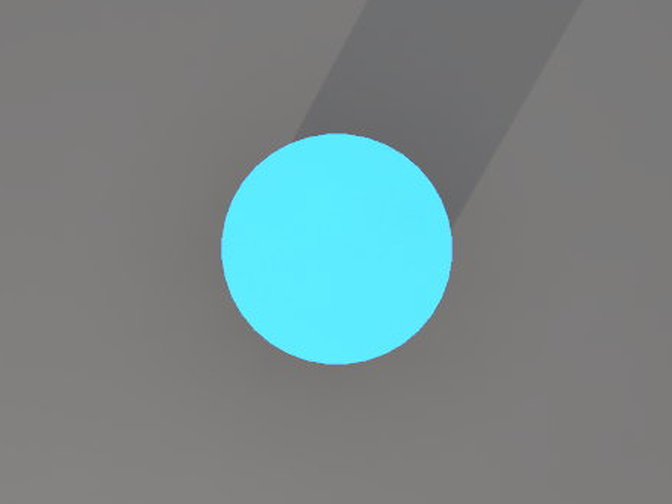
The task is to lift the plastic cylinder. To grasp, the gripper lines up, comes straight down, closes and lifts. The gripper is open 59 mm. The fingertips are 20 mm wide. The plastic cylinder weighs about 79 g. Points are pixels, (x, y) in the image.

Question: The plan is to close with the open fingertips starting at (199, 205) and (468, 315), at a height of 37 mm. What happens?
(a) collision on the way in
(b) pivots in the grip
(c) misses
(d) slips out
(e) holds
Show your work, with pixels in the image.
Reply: Way in: clear.
The fingers overlap it by 27 mm from their tips.
Width at the pads: 41 mm
Once gripped, the pads press on it head-on.
Weight: about 79 g
Center of mass: (332, 256), 1 mm horizontally from the middle of where it's gripped
The pads can hold that.
Answer: e
